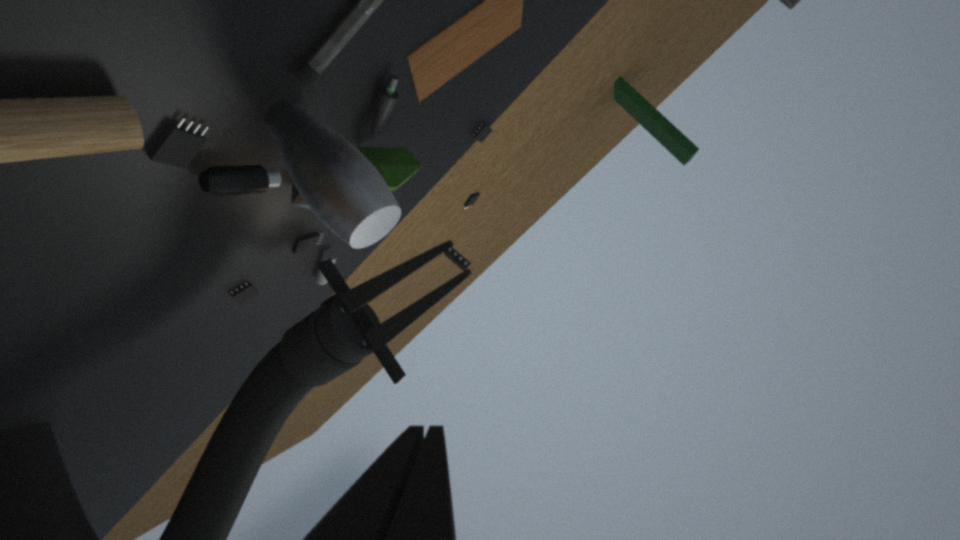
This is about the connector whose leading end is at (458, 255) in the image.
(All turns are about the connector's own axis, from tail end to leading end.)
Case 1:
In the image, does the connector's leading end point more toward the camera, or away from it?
Toward
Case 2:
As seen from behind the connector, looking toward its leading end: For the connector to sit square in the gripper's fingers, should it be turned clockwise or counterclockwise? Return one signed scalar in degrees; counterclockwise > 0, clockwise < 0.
17.2
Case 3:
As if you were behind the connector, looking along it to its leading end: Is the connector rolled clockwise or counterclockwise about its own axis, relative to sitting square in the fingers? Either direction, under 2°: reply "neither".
Clockwise
